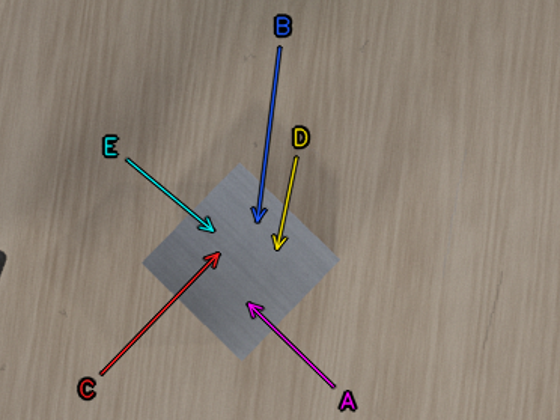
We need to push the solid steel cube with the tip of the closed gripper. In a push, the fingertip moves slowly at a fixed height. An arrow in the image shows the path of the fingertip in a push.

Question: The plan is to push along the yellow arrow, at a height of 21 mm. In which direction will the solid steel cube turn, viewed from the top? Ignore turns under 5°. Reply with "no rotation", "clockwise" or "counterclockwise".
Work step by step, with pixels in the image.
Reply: The push goes from (296, 157) to (277, 248).
In the image, it goes mostly down.
The center of mass is at (250, 261).
The push's line passes right of the center of mass.
Pushing down, right of the center of mass, turns it clockwise.
Answer: clockwise
